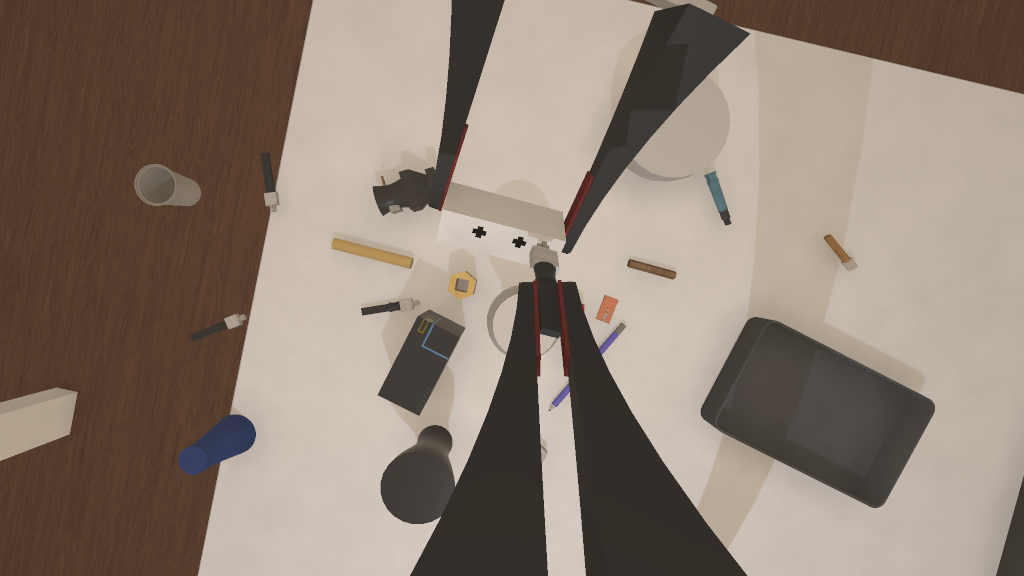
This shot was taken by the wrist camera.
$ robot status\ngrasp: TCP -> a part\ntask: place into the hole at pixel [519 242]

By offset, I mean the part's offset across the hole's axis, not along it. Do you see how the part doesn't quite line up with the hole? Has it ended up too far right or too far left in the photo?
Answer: It's ended up too far right.
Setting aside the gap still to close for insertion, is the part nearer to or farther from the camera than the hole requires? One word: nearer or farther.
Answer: nearer
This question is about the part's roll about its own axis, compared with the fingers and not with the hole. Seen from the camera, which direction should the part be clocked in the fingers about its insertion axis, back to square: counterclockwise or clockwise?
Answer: counterclockwise
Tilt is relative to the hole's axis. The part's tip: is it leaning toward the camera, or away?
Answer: away
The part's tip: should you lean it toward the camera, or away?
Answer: toward
